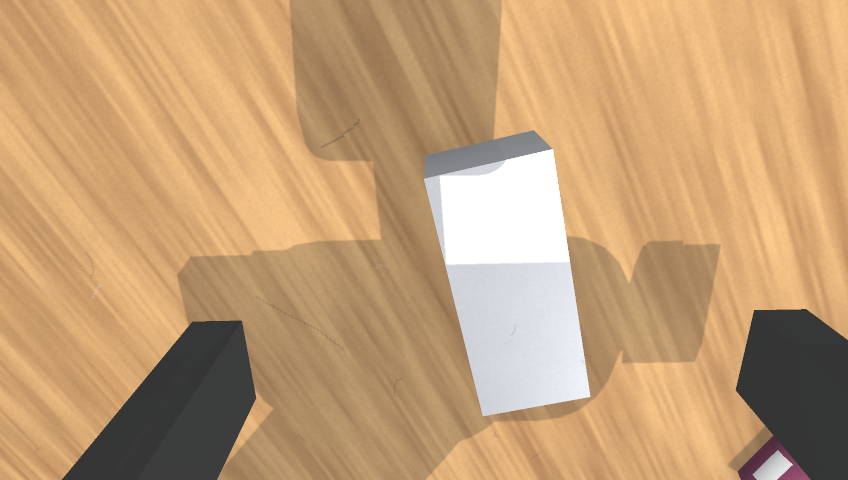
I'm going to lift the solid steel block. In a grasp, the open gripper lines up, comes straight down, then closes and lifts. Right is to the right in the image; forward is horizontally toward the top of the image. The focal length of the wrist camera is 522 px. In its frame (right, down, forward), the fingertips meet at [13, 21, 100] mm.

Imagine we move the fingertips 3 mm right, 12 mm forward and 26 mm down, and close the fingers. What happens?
It's held firmly, and lifts cleanly.

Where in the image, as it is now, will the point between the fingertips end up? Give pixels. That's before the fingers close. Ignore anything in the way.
[498, 240]
